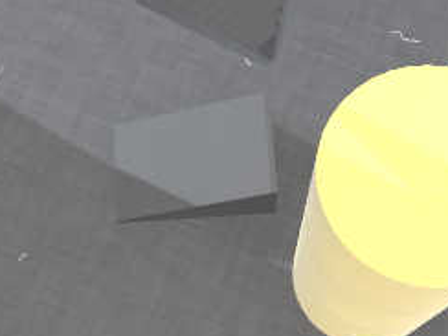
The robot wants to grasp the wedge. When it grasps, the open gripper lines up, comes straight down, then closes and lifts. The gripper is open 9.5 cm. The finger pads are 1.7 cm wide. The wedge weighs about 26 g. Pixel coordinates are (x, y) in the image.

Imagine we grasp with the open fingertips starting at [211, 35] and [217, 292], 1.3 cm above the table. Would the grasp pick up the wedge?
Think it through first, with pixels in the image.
Way in: clear.
The fingers overlap it by 0.8 cm from their tips.
Width at the pads: 3.6 cm
Once gripped, the pads press on it head-on.
Weight: about 26 g
Center of mass: [213, 161], 0.1 cm horizontally from the middle of where it's gripped
The pads can hold that.
Answer: Yes.
